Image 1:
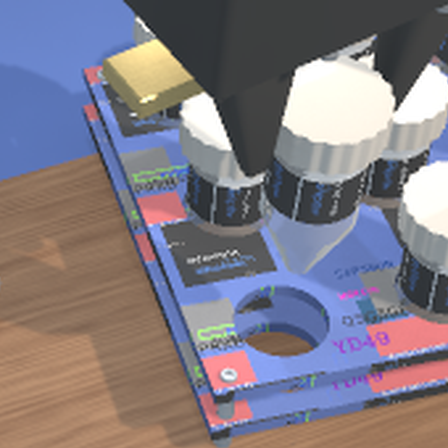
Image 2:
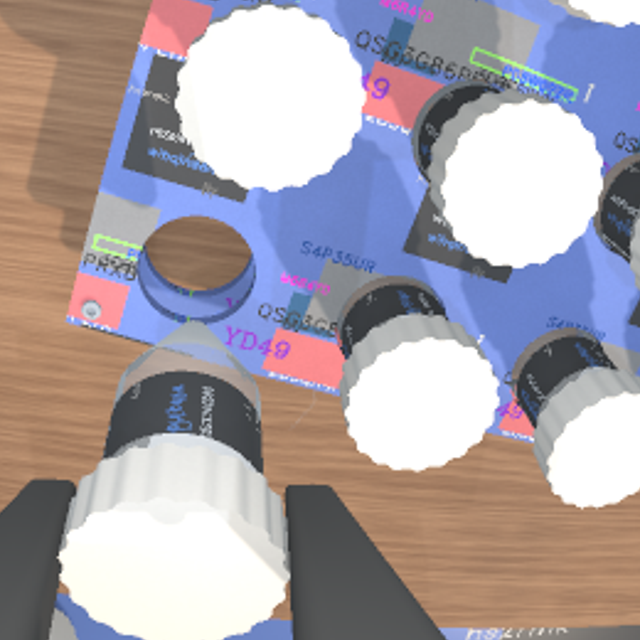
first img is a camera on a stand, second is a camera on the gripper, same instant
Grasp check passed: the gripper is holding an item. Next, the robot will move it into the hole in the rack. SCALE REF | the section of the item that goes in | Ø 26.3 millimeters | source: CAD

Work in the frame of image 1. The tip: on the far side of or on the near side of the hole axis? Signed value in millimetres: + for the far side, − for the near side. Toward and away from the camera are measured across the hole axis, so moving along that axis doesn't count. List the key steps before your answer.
Image 1: tip at (297, 265), hole at (281, 320)
Image 2: tip at (194, 334), hole at (196, 272)
Let g be the gap along the axis, d the offset away from image 1's camera, and s the offset to the right in image 1
s ≈ 2.5 mm
In image 1 it looks 15.7 mm out along the axis: 0.68 g + 0.73 d = 15.7
In image 2 it looks 12.9 mm out along the axis: 0.4 g - 0.75 d + 0.53 s = 12.9
Solving: g = 25.2 mm, d = -2.0 mm
Final answer: -2.0
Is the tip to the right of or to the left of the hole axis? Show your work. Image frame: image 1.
Tip at (297, 265), hole at (281, 320)
Gap along the axis ≈ 25.2 mm
Pushed straight in, it lands at (289, 326)
Its miss has a component of 8.6 px right
Scale that way ≈ 3.47 px/mm
Offset = 8.6 / 3.47 = 2.5 mm
Final answer: Right
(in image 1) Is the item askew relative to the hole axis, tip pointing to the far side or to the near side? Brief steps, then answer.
Tip at (297, 265)
50 mm back along its center line: (322, 140)
If it were straight, that would be at (314, 130)
The difference has a component of 8.6 px to the near side
At about 2.57 px/mm, that's 8.6 / 2.57 = 3.3 mm
Its tail end leans asin(3.3 / 50) = 4° that way, so its tip points to the far side
Final answer: Far side
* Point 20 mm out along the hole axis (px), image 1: (287, 272)
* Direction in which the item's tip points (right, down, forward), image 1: [-0.06, 0.62, 0.78]
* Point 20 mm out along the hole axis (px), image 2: (192, 309)
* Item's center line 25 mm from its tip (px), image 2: (187, 407)
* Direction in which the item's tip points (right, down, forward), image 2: [-0.01, -0.46, 0.89]
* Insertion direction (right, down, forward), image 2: [-0.02, -0.39, 0.92]
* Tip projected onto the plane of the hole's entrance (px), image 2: (198, 284)
